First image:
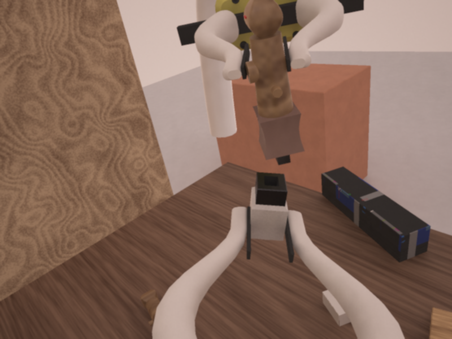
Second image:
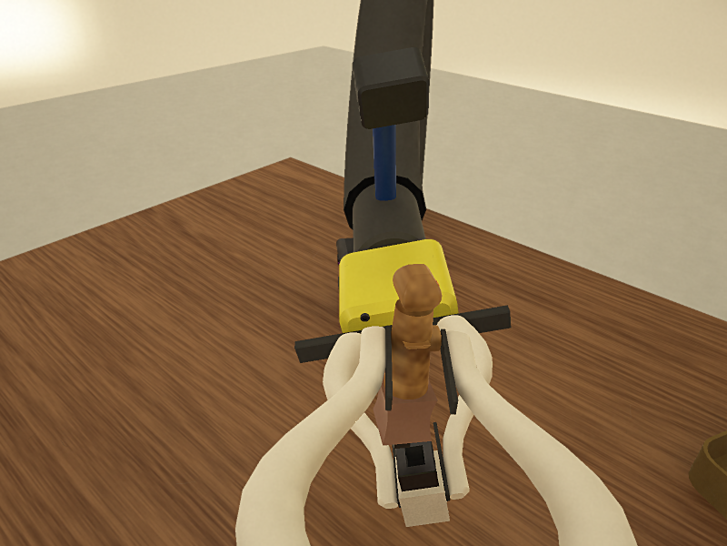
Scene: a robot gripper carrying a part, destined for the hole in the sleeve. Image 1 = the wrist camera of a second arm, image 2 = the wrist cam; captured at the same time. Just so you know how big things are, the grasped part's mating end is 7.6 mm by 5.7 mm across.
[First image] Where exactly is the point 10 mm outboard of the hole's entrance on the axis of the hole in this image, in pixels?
(273, 162)
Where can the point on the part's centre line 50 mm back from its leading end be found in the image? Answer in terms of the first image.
(267, 52)
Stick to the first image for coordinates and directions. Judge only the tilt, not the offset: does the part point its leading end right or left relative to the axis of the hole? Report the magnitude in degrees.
Right, 13 degrees
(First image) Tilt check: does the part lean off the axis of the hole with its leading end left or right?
Right
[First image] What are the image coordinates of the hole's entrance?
(271, 180)
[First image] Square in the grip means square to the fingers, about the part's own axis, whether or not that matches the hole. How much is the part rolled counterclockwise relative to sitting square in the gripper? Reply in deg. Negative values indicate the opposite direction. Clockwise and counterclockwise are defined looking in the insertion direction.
11
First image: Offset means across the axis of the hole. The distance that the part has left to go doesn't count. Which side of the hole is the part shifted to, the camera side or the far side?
The far side, 2 mm.
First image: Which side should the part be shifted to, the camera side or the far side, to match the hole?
The camera side, 2 mm.
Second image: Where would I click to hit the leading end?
(399, 440)
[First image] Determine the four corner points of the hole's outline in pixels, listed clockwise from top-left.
(263, 175), (277, 176), (279, 186), (264, 185)
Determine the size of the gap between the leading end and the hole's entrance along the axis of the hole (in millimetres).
11 mm
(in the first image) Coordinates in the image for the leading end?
(282, 159)
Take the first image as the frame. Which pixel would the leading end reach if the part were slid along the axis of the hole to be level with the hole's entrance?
(279, 180)
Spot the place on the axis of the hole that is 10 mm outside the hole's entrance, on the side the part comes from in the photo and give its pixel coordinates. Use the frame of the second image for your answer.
(410, 437)
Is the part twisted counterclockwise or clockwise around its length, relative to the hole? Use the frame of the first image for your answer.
Counterclockwise
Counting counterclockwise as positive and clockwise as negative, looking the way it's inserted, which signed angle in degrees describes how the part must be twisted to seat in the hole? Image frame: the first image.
-9°
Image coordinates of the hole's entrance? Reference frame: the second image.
(414, 455)
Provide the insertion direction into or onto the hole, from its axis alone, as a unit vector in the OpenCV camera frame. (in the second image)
[0.19, 0.82, 0.53]
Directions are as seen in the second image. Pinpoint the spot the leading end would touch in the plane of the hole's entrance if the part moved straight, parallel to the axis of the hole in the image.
(404, 460)
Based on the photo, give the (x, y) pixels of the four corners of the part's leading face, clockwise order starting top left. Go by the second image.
(389, 433), (404, 432), (409, 447), (394, 449)
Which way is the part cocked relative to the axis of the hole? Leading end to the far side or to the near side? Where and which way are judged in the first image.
Far side
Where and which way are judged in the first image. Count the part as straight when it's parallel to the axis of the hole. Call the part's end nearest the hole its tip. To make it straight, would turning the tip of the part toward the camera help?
Yes
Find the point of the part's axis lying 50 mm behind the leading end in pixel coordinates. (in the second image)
(412, 323)
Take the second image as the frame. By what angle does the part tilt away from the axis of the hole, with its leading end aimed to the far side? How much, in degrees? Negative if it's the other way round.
-3
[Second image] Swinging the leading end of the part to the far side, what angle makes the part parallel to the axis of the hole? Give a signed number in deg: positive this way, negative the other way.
3
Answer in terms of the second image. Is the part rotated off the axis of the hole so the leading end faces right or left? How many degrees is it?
Left, 15 degrees
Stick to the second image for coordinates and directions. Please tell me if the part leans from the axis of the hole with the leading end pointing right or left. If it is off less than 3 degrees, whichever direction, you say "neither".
Left
